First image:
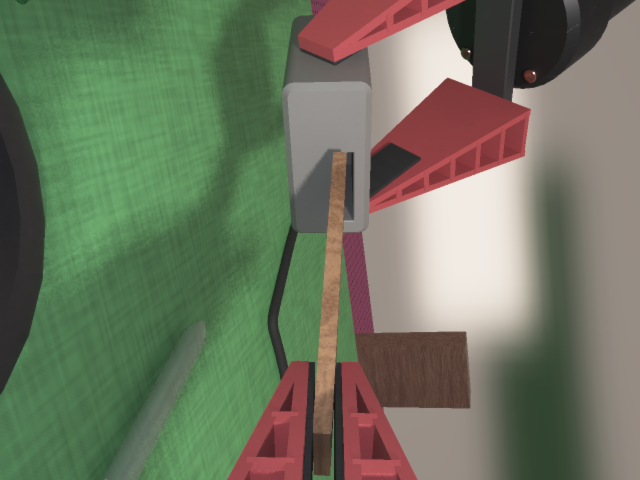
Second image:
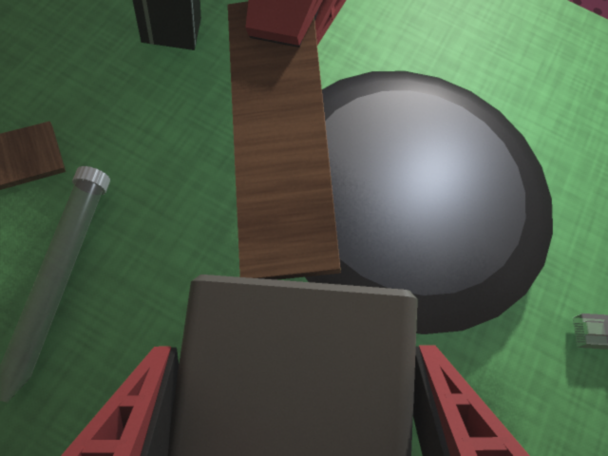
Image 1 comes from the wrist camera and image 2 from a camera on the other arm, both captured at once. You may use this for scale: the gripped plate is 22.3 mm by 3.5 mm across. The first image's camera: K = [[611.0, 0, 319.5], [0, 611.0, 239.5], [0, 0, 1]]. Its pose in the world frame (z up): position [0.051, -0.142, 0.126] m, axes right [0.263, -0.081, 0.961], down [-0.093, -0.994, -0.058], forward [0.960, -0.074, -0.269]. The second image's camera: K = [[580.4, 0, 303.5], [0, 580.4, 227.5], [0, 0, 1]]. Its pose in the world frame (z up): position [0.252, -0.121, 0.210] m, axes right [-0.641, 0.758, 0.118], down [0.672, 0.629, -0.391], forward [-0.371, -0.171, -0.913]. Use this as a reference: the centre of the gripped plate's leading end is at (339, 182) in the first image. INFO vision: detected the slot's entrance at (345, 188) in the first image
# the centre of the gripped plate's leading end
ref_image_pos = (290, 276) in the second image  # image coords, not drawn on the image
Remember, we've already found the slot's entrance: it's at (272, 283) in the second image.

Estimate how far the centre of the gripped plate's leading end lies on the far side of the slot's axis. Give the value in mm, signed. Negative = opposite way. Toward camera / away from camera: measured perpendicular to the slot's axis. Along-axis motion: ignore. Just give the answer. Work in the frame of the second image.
1.3
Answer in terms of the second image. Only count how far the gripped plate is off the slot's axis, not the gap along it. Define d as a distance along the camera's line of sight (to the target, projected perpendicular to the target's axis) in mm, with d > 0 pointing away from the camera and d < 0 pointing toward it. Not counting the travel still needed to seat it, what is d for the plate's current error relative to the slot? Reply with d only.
1.3
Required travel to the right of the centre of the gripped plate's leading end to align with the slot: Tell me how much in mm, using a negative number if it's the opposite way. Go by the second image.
-3.9
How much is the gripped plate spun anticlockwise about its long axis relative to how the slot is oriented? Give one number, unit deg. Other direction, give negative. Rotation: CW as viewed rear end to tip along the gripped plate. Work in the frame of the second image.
-2
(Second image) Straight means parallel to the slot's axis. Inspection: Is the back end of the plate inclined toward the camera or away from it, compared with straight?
The back end is inclined 4° away from the camera.
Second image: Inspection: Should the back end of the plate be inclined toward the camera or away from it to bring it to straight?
The back end should be inclined 4° toward the camera.
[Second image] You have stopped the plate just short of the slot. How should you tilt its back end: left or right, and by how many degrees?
Right, 10°
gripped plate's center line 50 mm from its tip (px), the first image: (329, 342)
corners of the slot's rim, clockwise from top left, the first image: (337, 153), (353, 153), (353, 221), (338, 221)
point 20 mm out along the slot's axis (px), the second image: (281, 197)
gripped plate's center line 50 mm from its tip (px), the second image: (276, 83)
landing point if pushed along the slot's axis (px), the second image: (289, 286)
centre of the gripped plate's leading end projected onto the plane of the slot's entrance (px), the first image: (339, 177)
